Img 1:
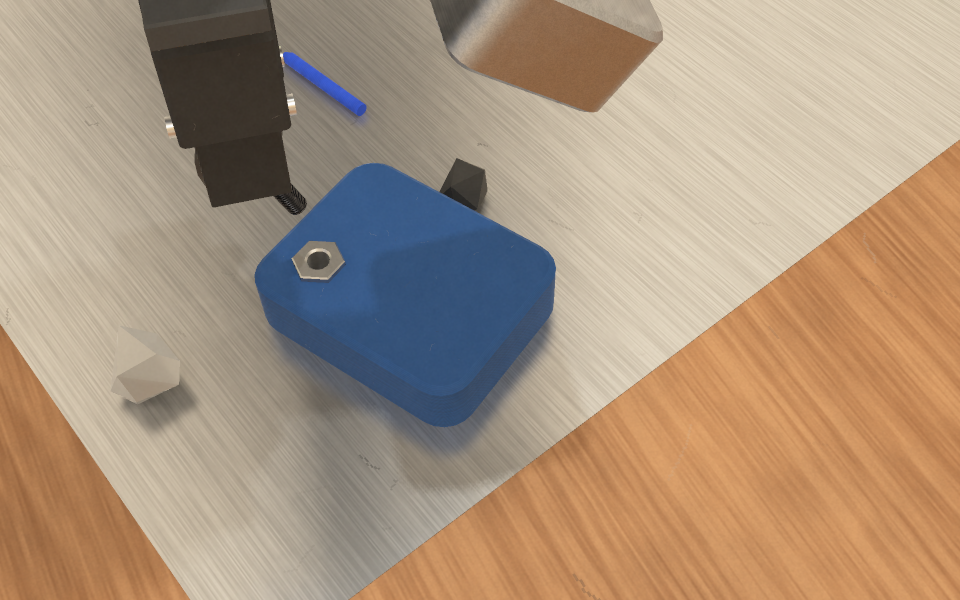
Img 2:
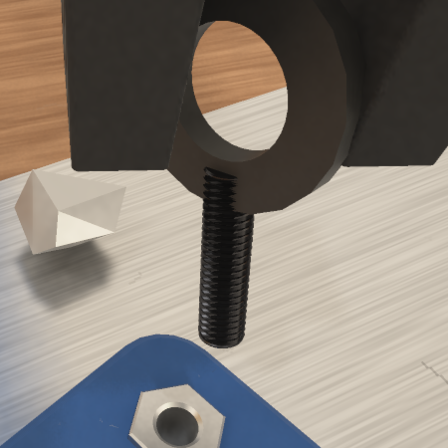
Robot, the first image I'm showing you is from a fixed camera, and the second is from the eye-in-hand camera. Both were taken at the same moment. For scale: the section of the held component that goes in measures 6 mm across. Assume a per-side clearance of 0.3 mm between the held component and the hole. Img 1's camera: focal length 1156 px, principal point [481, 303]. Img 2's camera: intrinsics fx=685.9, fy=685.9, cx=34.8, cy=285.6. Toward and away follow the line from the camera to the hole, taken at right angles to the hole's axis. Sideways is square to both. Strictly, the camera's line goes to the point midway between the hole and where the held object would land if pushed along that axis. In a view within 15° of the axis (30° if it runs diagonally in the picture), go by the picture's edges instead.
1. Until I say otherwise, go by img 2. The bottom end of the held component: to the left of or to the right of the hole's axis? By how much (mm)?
1.0 mm right

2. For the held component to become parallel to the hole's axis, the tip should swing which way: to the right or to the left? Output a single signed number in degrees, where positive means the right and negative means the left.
-13

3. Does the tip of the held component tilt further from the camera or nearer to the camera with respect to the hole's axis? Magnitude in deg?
14° nearer

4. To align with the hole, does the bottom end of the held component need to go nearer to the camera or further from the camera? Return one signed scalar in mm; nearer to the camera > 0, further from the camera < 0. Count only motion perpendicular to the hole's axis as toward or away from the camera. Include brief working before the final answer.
Img 2: tip at [221, 335], hole at [178, 424]
Img 1: tip at [297, 205], hole at [318, 259]
Let g be the gap along the axis, d the offset away from img 2's camera, and s the offset to the right in img 2
s ≈ 1.0 mm
In img 2 it looks 12.9 mm out along the axis: 0.46 g + 0.89 d - 0.01 s = 12.9
In img 1 it looks -2.3 mm across the axis (right is positive): -0.9 d + 0.45 s = -2.3
Solving: g = 22.2 mm, d = 3.1 mm
Answer: 3.1
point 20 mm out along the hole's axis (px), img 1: [308, 215]
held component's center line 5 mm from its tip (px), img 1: [289, 197]
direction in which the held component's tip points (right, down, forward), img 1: [0.30, 0.39, 0.87]
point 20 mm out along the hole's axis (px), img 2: [202, 359]
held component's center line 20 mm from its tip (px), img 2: [229, 200]
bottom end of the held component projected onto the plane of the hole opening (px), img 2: [190, 410]
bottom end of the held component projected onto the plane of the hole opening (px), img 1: [308, 254]

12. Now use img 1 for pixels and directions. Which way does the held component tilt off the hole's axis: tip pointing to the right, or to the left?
right

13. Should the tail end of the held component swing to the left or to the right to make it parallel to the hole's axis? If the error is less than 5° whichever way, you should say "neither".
right
